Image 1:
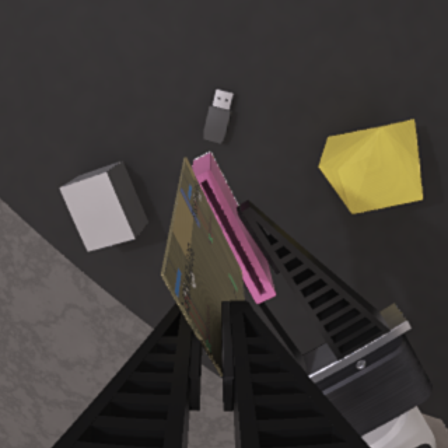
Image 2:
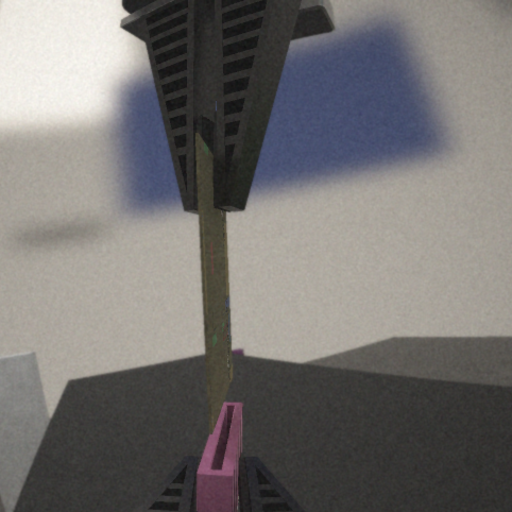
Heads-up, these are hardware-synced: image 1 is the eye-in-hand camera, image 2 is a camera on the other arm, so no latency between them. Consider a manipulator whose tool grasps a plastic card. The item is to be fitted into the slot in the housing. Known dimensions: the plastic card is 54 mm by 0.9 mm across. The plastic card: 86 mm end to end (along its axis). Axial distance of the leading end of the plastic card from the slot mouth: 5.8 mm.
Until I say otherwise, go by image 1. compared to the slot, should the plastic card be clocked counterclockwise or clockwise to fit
counterclockwise
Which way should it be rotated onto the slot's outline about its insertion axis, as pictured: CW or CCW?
CCW
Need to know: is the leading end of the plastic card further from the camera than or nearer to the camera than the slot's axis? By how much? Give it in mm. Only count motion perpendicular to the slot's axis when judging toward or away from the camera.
nearer, 12.7 mm
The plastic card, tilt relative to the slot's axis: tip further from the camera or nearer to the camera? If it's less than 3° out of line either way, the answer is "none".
nearer
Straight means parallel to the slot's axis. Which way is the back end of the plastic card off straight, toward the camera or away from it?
Away from the camera, by 6°.
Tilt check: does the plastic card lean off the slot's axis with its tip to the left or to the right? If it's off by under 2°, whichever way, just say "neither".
neither
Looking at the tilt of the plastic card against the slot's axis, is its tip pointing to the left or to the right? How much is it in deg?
right, 1°
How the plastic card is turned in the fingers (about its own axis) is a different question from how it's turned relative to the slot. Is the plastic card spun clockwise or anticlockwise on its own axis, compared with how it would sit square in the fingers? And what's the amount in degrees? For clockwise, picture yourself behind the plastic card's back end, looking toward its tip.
anticlockwise, 24°
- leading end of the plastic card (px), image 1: (214, 216)
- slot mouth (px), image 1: (234, 240)
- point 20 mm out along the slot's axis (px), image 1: (236, 259)
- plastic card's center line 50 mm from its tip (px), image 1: (213, 284)
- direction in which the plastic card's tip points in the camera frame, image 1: [0.01, -0.21, 0.98]
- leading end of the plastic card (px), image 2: (223, 400)
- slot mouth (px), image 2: (225, 430)
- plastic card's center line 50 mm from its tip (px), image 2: (217, 260)
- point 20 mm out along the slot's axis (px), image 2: (226, 371)
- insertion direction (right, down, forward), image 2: [-0.01, 1.00, 0.05]
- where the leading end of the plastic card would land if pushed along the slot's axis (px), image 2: (223, 415)
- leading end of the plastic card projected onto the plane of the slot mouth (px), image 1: (214, 212)
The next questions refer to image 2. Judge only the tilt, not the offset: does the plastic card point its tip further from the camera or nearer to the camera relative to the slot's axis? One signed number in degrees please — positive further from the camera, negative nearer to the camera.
5
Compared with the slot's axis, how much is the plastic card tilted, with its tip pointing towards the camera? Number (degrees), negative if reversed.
-5
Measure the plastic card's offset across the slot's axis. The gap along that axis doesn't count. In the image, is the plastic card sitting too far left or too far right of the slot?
Left
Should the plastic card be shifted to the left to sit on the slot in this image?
No
